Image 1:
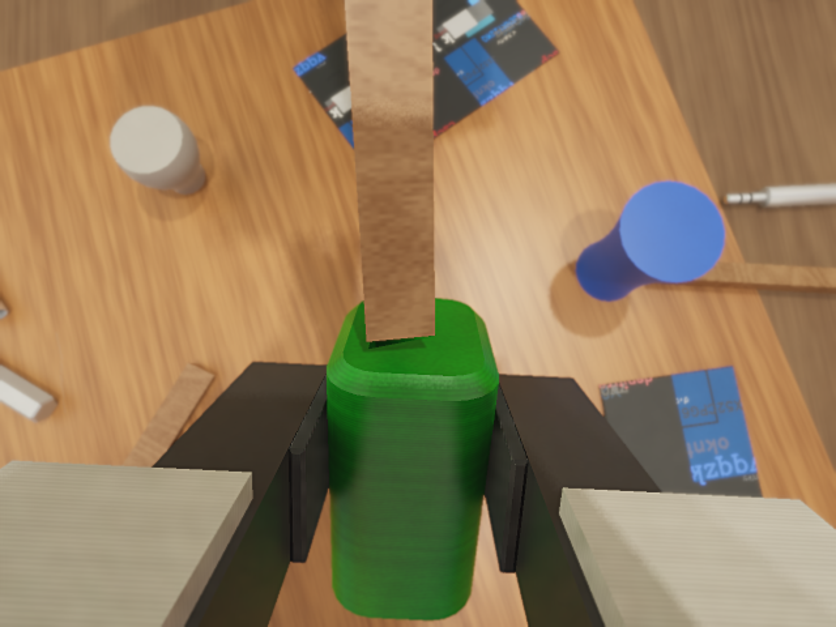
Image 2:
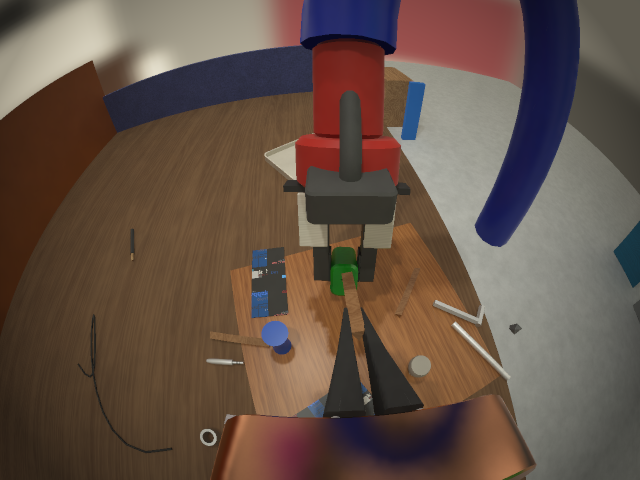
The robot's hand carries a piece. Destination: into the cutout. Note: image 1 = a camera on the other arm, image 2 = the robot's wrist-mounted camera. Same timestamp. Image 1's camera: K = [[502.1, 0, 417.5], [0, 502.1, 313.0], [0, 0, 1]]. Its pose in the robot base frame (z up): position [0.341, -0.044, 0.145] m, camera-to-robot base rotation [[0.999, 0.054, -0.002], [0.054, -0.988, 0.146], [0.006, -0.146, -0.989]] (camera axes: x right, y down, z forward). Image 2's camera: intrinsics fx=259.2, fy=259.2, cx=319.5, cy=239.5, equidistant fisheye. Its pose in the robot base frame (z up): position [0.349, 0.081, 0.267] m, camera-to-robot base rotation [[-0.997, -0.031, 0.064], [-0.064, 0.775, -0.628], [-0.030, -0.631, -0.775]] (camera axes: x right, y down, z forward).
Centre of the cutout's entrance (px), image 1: [393, 333]
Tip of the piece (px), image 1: [398, 330]
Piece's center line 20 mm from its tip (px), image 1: [392, 182]
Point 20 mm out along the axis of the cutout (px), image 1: [398, 201]
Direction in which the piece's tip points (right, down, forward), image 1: [0.02, 0.93, 0.37]
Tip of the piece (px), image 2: [347, 275]
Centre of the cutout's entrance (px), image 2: [347, 279]
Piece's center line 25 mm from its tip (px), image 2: [350, 290]
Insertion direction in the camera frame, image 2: [0.07, -0.33, 0.94]
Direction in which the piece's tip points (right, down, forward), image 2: [0.00, -0.36, 0.93]
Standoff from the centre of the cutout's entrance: 3.5 mm
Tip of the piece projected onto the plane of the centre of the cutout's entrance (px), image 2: [347, 273]
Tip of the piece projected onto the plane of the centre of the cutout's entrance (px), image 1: [397, 353]

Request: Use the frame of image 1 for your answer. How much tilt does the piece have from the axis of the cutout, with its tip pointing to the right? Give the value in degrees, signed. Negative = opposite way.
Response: 4

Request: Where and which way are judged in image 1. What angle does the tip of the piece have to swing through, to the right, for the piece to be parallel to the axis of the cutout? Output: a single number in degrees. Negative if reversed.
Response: -4

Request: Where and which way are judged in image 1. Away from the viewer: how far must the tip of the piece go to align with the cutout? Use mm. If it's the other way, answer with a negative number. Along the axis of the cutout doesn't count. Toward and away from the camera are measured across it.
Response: 6.5

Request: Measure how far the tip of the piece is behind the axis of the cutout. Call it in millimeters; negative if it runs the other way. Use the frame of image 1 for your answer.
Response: -6.5

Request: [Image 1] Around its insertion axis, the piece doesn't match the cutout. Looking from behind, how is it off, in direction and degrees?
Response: Clockwise by 19°

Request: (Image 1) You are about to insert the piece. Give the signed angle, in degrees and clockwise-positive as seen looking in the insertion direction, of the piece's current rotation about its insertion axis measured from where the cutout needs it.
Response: +19°

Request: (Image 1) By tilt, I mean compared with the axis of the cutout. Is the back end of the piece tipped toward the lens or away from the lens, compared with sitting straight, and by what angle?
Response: Away from the lens, 2°

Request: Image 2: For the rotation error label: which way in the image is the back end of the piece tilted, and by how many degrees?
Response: Right, 4°

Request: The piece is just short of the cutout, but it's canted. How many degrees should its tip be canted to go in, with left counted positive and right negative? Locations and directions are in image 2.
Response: -4°
